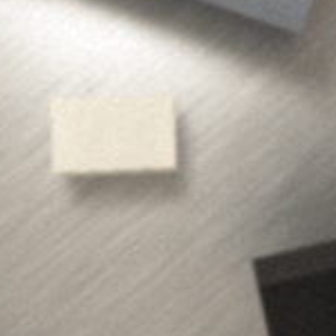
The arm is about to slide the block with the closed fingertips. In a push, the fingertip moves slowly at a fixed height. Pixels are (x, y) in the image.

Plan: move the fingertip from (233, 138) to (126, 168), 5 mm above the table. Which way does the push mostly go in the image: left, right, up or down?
left

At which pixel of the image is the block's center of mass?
(117, 136)

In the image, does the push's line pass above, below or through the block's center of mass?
Below it

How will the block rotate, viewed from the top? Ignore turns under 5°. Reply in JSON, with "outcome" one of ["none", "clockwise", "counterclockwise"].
{"outcome": "clockwise"}
